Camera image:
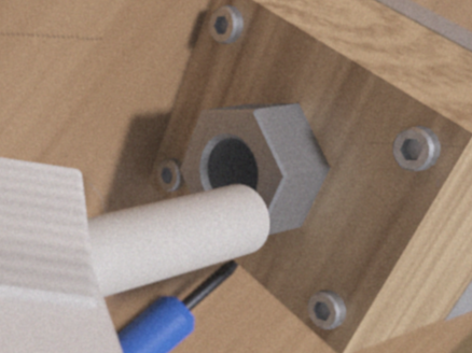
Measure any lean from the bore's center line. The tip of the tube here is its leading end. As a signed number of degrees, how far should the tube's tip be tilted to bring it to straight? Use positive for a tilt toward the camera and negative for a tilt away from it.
+4°

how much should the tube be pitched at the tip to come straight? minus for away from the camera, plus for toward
+4°

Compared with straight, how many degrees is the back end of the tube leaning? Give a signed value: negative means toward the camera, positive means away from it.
-4°

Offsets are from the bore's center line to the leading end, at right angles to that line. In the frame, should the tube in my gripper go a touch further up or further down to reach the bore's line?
up

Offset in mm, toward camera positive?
7.1 mm

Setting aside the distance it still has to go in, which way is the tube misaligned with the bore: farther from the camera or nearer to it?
Nearer
